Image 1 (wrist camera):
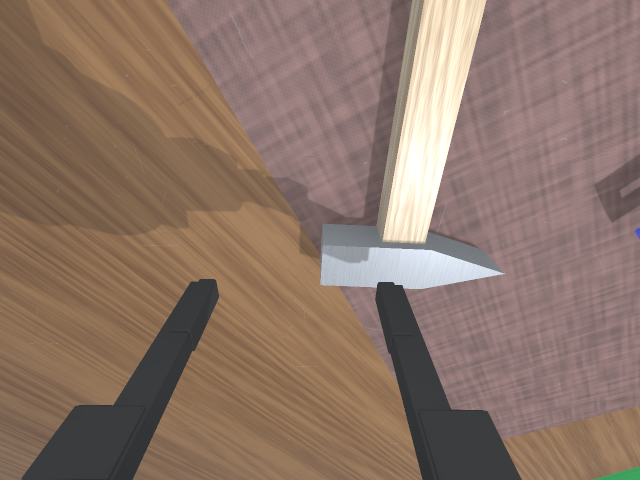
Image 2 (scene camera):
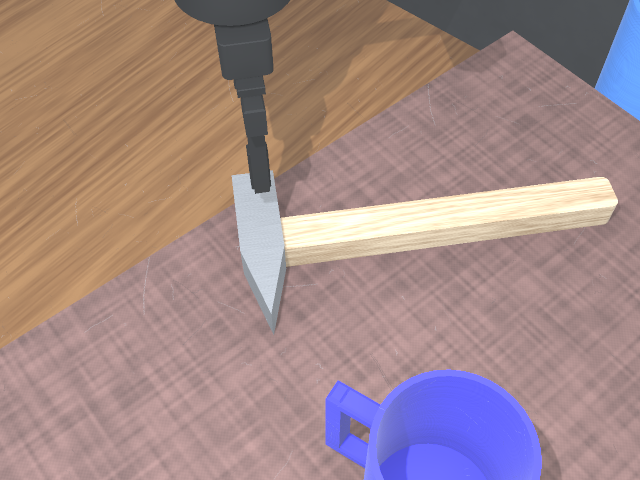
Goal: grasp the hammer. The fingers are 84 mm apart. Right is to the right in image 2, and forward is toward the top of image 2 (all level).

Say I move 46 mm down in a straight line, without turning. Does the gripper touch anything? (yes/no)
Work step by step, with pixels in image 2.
Path of the gripper's tip: [251, 131] to [256, 173]
Height above the table: 58 mm to 12 mm
After 30 mm, a finger hits the hammer at [254, 206].
Answer: yes
